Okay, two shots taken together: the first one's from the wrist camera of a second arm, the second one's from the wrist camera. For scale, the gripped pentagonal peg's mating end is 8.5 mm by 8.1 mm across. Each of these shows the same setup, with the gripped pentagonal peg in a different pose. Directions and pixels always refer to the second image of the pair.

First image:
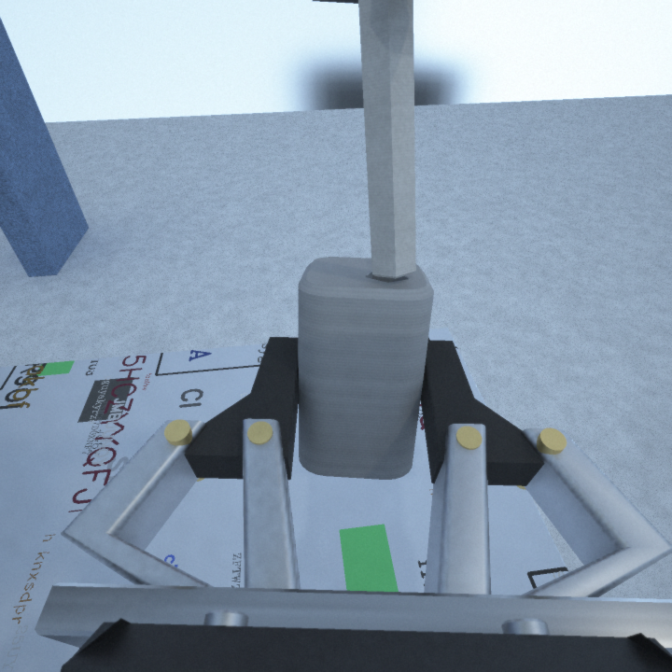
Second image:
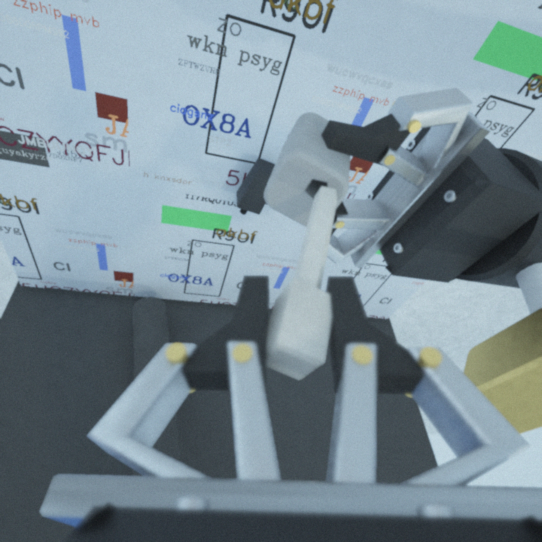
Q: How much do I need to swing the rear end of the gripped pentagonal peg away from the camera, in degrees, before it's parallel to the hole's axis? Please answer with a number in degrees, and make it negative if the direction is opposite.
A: -6

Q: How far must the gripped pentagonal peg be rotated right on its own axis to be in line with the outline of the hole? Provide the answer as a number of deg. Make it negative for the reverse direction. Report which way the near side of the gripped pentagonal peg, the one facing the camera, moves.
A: 2

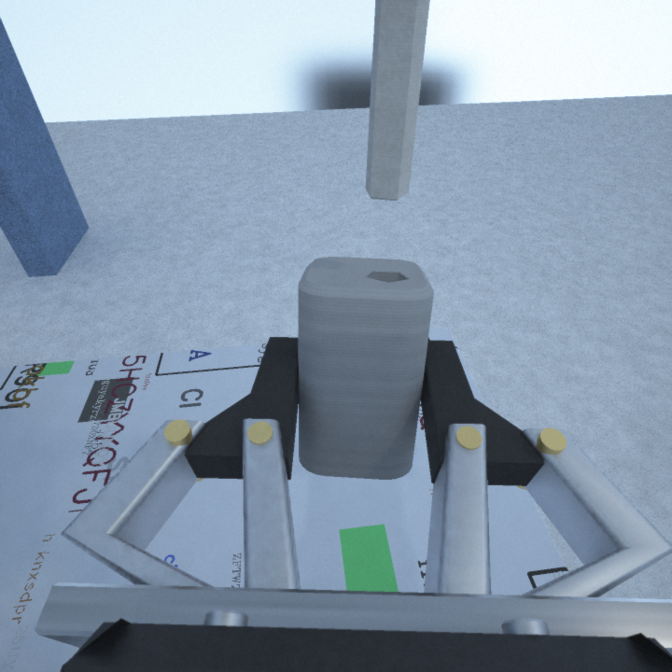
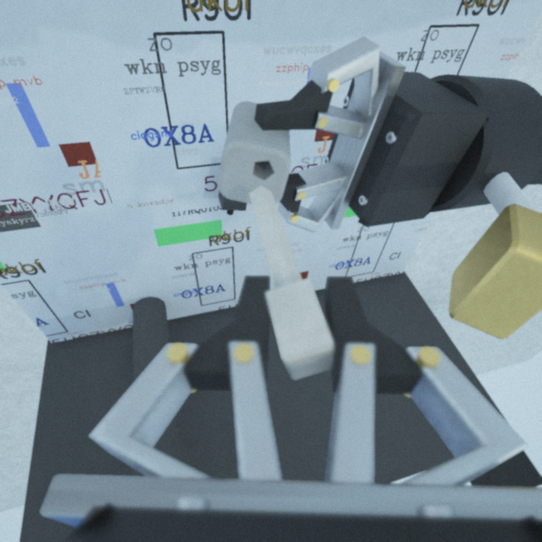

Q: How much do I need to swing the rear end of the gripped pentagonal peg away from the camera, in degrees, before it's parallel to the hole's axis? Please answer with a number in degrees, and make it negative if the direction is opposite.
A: -2

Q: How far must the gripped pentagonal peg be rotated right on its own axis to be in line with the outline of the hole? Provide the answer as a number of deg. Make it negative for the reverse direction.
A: 27

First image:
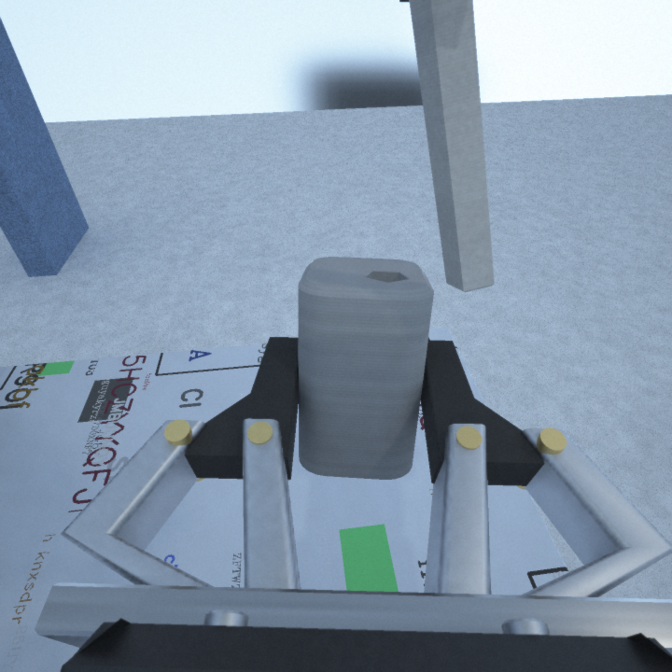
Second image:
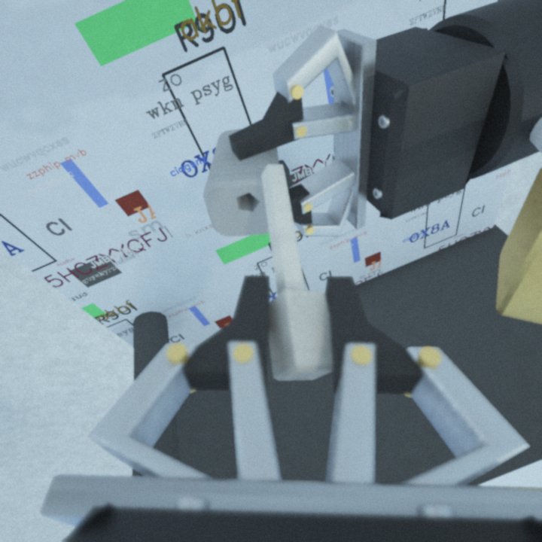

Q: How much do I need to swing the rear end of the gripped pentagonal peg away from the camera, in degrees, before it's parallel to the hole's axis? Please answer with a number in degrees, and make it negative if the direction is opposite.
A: -14

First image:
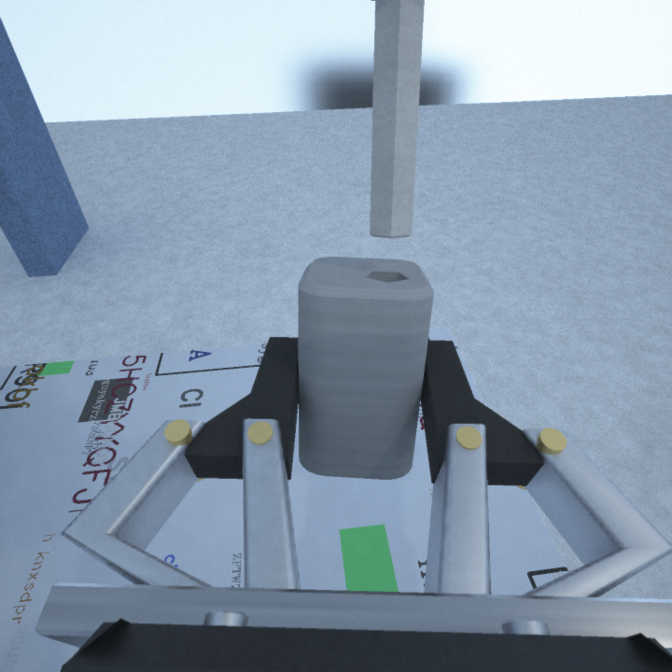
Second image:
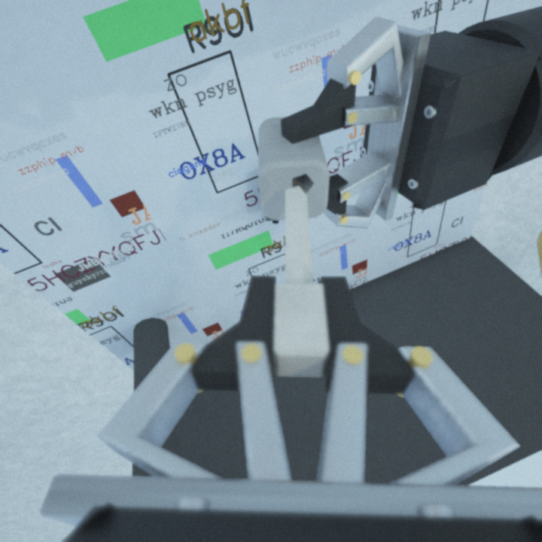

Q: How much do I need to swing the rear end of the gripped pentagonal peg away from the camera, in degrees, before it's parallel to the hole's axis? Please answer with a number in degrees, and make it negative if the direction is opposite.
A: -2

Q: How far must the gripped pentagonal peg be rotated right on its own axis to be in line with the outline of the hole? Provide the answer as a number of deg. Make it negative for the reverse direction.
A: -2

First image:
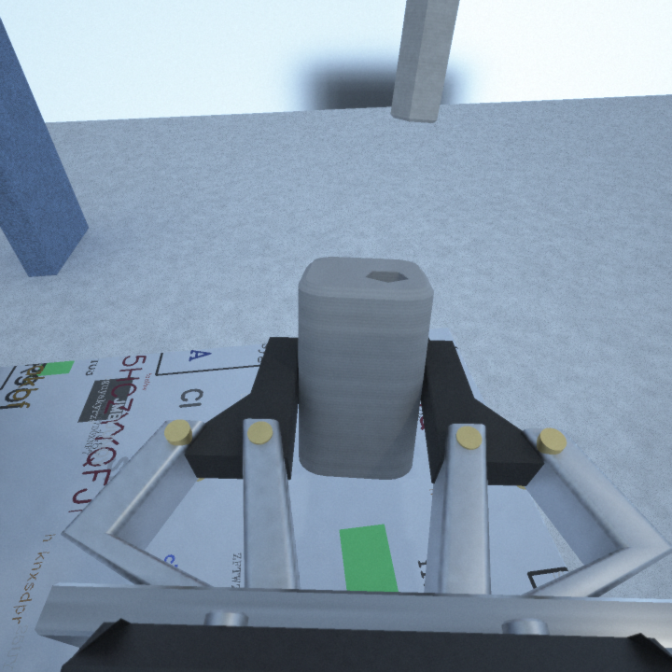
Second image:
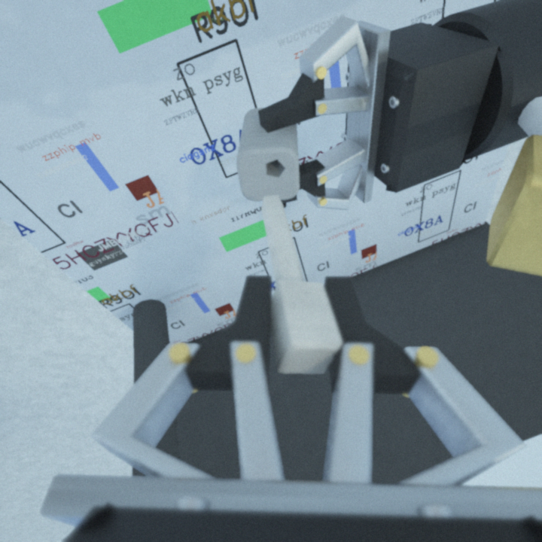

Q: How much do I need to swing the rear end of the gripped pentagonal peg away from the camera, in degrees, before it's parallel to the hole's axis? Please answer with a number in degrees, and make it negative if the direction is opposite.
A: 5

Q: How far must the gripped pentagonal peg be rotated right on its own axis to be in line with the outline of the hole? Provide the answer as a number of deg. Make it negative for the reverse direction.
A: -19

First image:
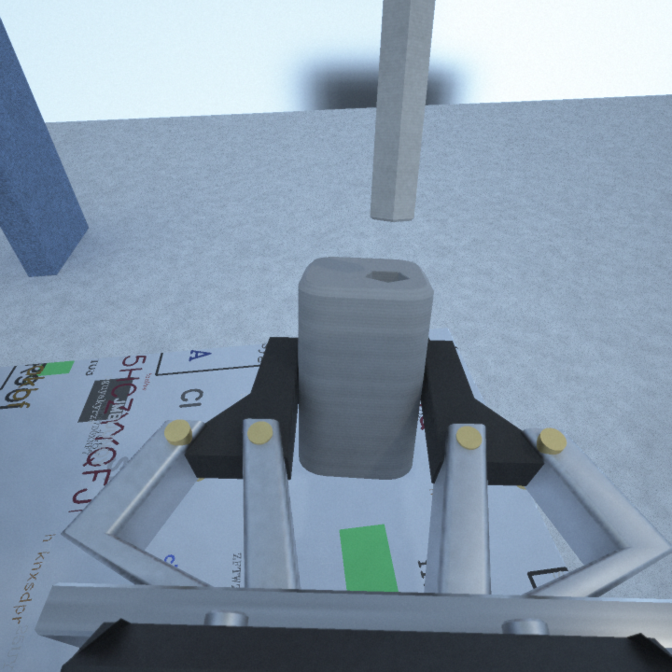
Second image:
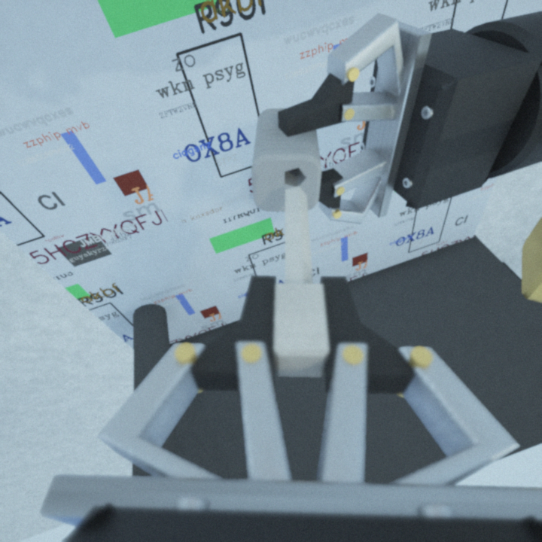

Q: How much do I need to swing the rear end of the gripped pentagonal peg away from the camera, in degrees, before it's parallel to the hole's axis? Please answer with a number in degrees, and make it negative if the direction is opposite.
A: 0

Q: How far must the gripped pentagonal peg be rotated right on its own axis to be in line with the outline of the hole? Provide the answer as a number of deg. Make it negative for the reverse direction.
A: 0
